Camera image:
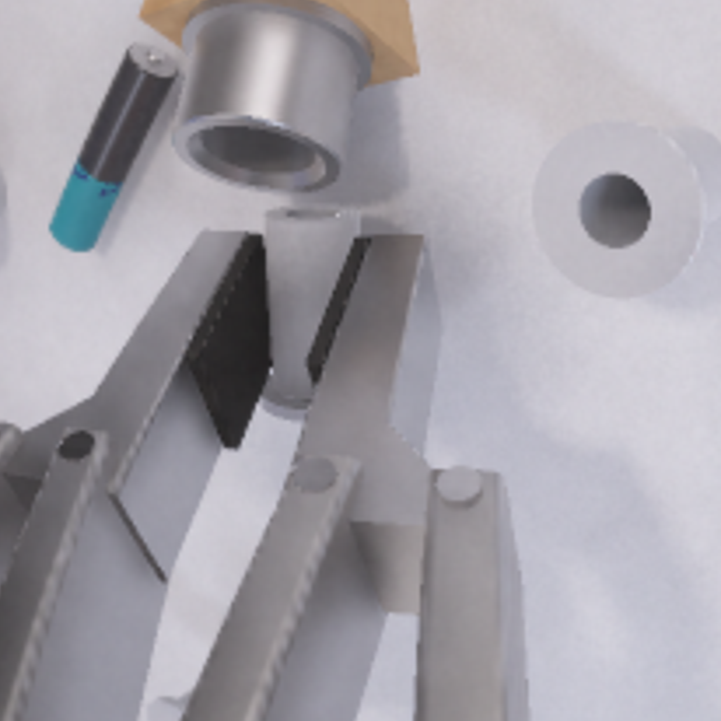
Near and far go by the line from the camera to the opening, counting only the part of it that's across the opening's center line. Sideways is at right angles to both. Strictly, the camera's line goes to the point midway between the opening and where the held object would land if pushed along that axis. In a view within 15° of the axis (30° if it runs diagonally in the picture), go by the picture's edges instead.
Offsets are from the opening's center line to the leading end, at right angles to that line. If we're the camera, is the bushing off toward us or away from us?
away from us
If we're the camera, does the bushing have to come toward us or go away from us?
toward us
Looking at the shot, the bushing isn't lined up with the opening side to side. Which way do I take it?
Left
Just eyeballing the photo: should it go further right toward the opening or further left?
It should go further left.
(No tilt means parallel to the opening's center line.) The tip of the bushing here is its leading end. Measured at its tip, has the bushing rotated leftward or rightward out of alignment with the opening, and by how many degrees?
Leftward, 10.9°
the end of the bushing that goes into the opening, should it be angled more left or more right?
right
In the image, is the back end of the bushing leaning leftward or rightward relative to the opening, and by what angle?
Rightward, 10.9°
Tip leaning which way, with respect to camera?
Toward the camera.
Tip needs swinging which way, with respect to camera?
Away from the camera.
